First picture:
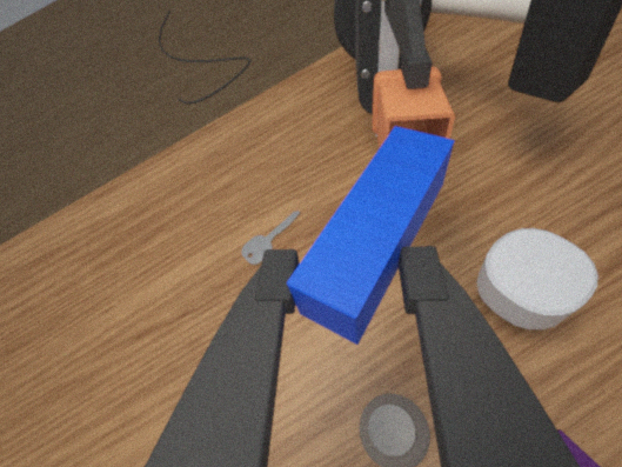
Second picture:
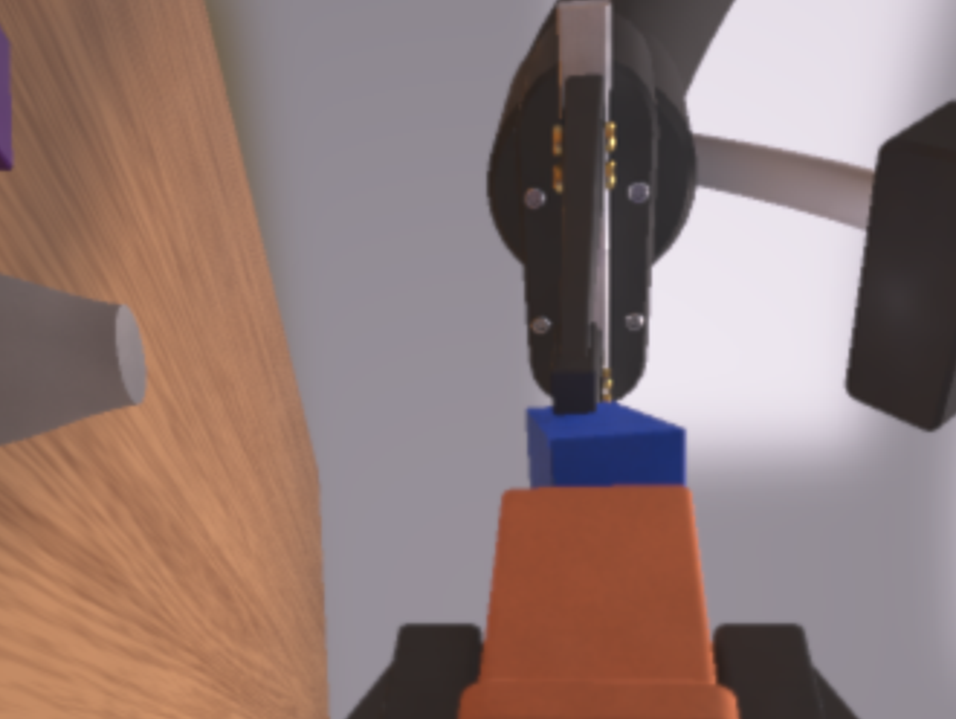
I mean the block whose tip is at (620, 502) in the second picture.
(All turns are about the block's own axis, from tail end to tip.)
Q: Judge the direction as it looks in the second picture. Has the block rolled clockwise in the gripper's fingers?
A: Yes
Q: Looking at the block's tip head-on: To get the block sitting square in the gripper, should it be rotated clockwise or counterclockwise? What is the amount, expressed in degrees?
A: Counterclockwise, 2 degrees
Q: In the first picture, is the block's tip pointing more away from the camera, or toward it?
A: Away
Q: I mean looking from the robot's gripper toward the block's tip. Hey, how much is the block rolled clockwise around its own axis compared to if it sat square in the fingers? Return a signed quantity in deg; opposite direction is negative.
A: -2
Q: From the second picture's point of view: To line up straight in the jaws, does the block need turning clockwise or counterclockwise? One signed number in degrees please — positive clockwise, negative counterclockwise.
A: -2
